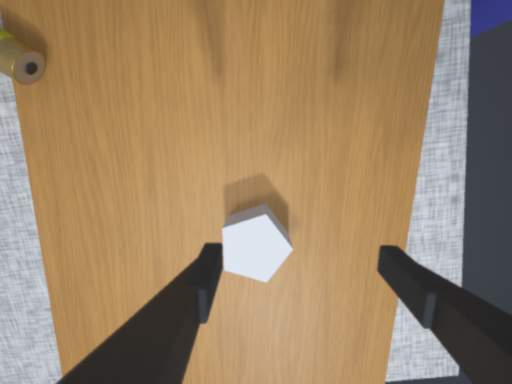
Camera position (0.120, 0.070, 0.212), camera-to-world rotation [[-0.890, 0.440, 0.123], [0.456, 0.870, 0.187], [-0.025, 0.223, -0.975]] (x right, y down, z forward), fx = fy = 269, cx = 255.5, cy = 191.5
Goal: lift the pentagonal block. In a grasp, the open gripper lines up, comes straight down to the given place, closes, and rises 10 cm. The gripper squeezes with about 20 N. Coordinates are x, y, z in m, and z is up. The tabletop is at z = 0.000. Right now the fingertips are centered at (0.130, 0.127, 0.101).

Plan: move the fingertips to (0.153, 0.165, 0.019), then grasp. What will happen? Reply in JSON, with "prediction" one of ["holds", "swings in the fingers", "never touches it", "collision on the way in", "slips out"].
{"prediction": "collision on the way in"}

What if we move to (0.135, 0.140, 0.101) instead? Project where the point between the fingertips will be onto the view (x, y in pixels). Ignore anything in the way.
(301, 284)

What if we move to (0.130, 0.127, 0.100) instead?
(299, 256)

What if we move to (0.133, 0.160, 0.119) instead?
(334, 345)

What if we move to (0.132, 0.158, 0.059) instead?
(309, 267)

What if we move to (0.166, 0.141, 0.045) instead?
(249, 258)

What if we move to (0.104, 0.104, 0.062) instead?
(315, 171)

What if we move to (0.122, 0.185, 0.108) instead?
(372, 360)

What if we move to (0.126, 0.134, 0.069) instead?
(304, 238)
